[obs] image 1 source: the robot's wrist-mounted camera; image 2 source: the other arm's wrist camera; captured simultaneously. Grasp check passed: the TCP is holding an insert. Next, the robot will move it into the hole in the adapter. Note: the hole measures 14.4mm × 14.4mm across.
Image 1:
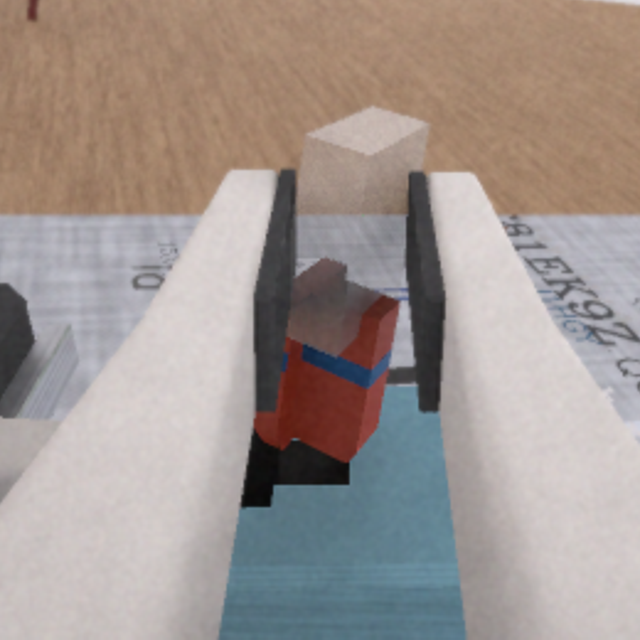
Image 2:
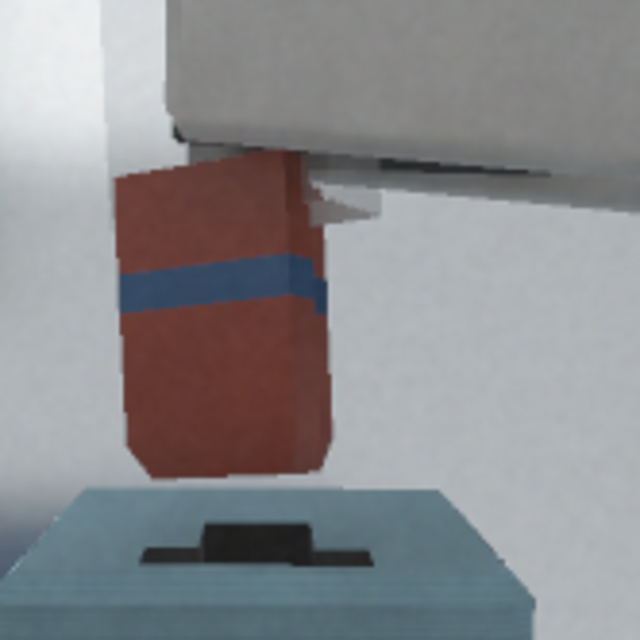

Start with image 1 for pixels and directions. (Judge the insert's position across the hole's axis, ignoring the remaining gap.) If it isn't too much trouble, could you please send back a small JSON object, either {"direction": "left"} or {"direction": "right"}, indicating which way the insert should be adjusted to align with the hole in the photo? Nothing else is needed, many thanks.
{"direction": "left"}
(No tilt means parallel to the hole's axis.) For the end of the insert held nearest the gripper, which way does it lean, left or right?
right
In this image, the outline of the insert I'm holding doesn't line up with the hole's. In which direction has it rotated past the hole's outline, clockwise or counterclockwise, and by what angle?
Clockwise, 28.1°.
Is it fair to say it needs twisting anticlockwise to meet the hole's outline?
Yes
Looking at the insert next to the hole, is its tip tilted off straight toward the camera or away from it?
Its tip is tilted off toward the camera.
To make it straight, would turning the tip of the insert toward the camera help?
No
